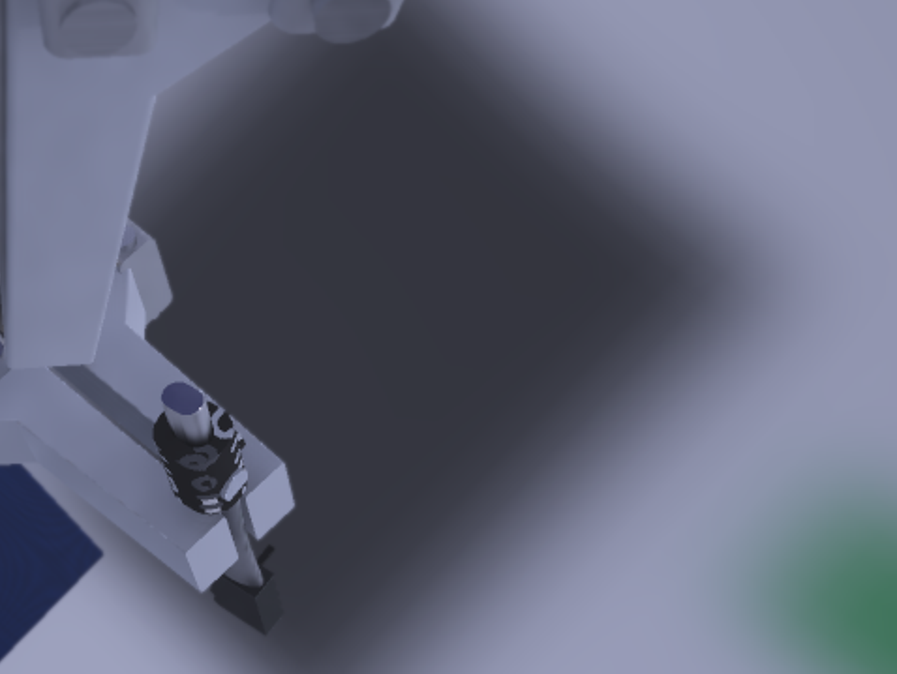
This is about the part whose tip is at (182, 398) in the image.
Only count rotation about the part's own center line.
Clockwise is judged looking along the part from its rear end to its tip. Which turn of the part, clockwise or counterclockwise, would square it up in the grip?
Counterclockwise
